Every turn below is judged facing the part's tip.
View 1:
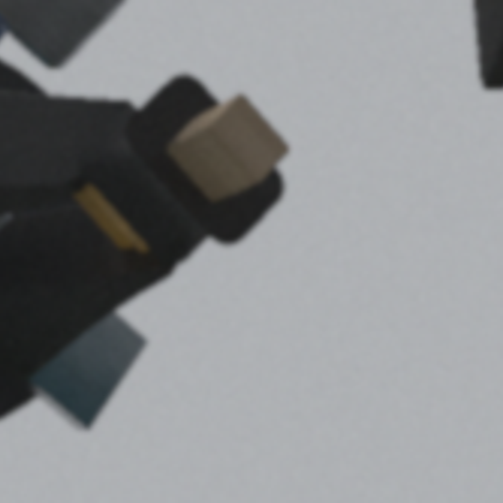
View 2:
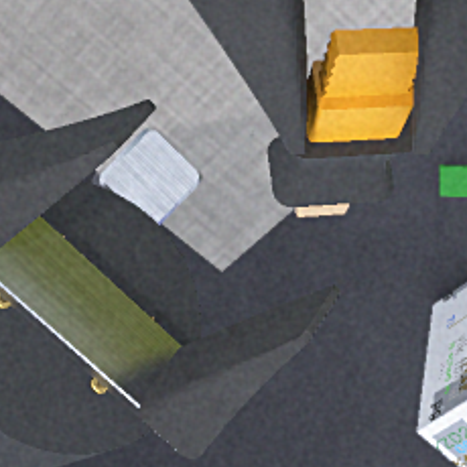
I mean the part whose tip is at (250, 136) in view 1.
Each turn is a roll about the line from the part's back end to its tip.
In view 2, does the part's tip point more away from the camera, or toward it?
away

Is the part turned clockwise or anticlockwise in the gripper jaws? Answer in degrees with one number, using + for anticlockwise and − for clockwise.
-9
